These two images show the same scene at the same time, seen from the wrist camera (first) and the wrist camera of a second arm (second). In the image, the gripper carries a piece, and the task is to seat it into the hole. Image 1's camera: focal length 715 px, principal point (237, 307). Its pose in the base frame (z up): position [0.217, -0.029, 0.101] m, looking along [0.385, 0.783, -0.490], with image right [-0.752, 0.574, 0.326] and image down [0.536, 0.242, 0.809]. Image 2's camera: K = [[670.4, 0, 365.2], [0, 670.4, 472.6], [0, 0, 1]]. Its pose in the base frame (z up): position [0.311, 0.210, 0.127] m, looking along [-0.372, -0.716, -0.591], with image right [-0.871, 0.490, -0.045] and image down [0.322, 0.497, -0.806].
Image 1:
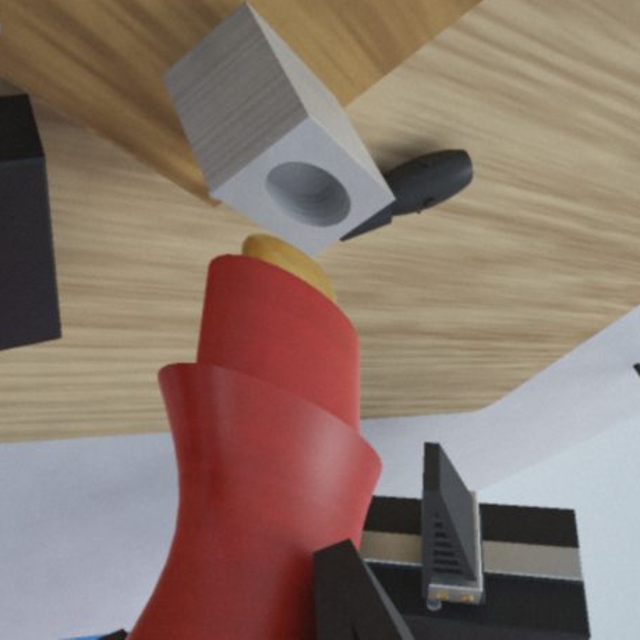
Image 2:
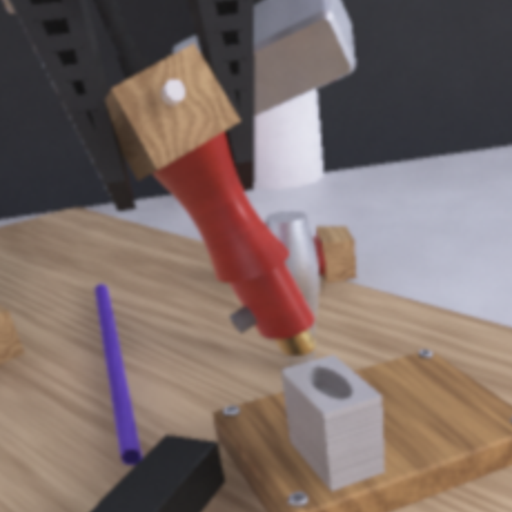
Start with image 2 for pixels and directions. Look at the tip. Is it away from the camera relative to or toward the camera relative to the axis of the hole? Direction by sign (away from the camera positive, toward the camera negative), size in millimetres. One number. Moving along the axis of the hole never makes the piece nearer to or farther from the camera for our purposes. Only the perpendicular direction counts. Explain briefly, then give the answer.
Image 2: tip at (298, 347), hole at (329, 382)
Image 1: tip at (291, 269), hole at (310, 196)
Let g be the gap along the axis, d the offset away from image 2's camera, and s the offset to the right in image 2
s ≈ -7.4 mm
In image 2 it looks 10.1 mm out along the axis: 0.88 g + 0.47 d + 0.01 s = 10.1
In image 1 it looks 7.9 mm out along the axis: 0.82 g - 0.57 d + 0.07 s = 7.9
Solving: g = 11.0 mm, d = 1.1 mm
Answer: +1.1

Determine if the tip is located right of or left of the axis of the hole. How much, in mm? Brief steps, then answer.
Tip at (298, 347), hole at (329, 382)
Gap along the axis ≈ 11.0 mm
Pushed straight in, it lands at (302, 383)
Its miss has a component of 26.4 px left
Scale that way ≈ 3.57 px/mm
Offset = 26.4 / 3.57 = 7.4 mm
Answer: left, 7.4 mm

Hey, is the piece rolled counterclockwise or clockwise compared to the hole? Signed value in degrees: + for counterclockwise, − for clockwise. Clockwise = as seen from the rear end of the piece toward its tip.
+2

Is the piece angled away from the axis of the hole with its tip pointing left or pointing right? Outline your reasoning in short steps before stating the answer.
Tip at (298, 347)
50 mm back along its center line: (194, 167)
If it were straight, that would be at (275, 145)
The difference has a component of 85.7 px left
At about 4.36 px/mm, that's 85.7 / 4.36 = 19.7 mm
Its rear end leans asin(19.7 / 50) = 23° that way, so its tip points right
Answer: right

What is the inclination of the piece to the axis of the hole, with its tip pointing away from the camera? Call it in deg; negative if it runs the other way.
-6

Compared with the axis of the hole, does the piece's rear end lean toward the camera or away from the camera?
away

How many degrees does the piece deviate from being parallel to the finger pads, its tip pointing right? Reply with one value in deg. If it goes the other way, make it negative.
+19

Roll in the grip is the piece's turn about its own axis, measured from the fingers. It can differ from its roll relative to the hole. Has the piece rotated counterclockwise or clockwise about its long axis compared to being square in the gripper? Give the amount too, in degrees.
counterclockwise, 12°

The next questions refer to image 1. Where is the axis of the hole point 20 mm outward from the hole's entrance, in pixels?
(364, 302)

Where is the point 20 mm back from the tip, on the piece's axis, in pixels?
(283, 397)

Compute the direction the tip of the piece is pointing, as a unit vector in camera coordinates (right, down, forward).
[0.09, -0.85, 0.52]

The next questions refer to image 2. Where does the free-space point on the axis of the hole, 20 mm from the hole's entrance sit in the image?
(323, 314)

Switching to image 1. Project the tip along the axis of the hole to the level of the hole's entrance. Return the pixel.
(264, 212)
